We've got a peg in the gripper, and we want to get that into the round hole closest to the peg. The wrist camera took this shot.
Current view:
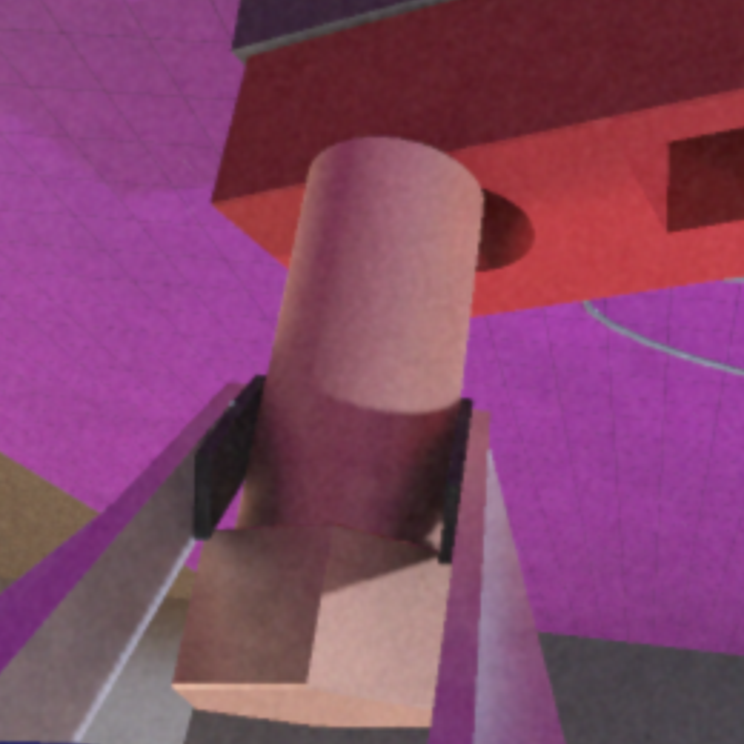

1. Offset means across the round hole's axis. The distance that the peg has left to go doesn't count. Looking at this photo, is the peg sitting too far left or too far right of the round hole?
It's sitting too far left.

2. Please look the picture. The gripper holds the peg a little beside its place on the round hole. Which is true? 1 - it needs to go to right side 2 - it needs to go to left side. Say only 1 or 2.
1

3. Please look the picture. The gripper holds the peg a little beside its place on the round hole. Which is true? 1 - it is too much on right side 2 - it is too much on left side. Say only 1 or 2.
2

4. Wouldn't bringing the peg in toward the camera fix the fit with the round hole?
No

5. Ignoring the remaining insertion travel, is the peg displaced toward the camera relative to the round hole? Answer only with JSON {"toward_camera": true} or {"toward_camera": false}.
{"toward_camera": true}
